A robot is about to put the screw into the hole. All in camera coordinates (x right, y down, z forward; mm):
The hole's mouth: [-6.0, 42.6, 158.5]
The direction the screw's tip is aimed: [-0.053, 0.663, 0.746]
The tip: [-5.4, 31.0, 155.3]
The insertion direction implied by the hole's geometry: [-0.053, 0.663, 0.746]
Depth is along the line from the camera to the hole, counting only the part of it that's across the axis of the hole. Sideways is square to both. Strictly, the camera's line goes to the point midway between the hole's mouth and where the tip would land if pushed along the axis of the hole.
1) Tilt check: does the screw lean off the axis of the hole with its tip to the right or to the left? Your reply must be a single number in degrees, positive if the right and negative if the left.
0

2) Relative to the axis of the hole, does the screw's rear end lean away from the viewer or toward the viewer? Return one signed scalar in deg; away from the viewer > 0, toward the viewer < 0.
0

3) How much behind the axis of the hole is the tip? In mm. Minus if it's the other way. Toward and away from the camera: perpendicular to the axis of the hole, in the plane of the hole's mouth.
6.5
